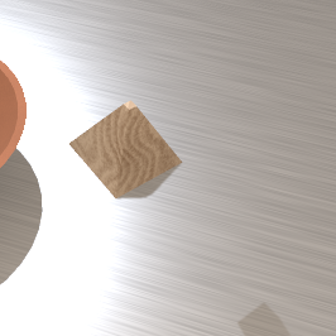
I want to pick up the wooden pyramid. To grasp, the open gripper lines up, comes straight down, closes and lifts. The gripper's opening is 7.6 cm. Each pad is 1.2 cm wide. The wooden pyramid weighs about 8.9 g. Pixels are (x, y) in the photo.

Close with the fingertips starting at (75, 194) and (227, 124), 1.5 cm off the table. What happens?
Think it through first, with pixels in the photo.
Way in: clear.
Between the pads: nothing. They close 0.2 cm to the side of it.
Answer: The fingers miss it, and close on air.
